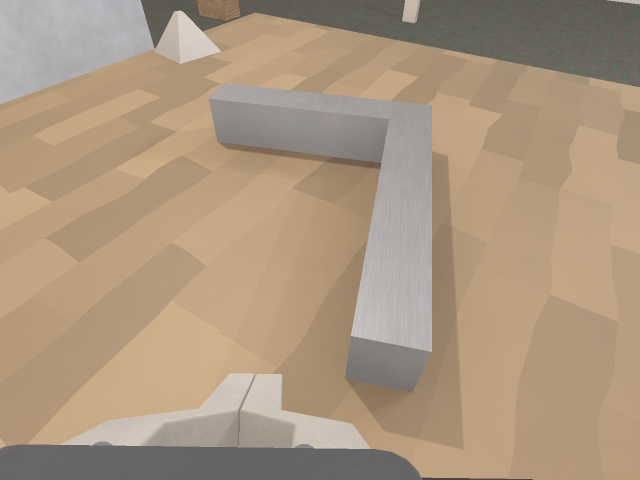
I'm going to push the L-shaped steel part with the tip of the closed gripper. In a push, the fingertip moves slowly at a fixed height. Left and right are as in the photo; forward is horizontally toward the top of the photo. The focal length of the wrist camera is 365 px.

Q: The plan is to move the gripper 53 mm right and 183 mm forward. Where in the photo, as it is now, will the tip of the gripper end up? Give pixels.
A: (370, 114)

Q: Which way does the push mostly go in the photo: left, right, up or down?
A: up

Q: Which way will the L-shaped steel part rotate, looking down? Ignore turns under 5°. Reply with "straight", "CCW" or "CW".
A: straight
